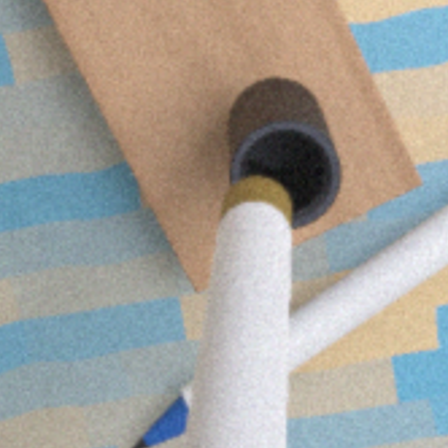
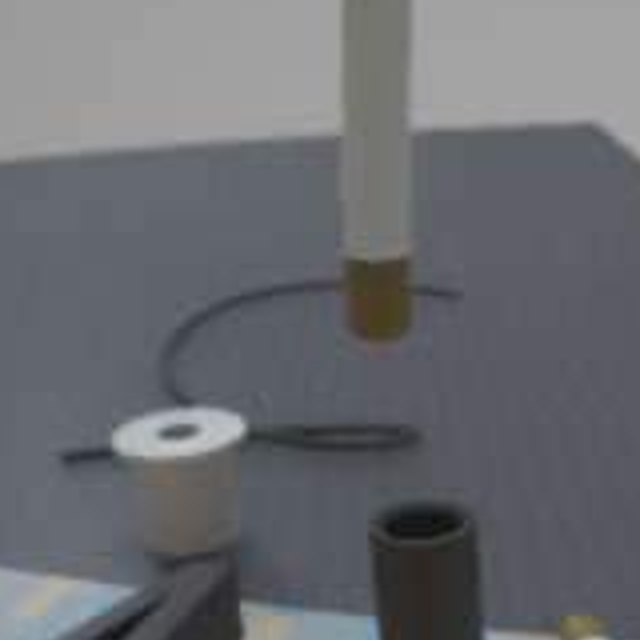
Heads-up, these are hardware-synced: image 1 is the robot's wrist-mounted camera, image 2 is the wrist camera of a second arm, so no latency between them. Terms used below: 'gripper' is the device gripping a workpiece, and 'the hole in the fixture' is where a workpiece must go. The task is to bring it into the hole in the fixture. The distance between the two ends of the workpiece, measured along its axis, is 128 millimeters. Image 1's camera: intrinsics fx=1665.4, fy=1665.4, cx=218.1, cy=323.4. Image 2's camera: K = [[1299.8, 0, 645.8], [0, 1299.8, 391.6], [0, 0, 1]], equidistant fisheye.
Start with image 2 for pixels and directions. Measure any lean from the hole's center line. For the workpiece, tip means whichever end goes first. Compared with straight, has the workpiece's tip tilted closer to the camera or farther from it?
Farther from the camera.
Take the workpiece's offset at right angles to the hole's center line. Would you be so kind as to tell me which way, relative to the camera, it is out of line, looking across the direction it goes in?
Toward the camera
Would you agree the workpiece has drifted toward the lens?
Yes
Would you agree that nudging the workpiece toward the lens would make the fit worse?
Yes
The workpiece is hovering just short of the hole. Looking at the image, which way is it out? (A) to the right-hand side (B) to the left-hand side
B
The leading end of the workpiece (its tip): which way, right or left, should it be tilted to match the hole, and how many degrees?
Right, 2°
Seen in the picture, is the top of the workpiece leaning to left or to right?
right
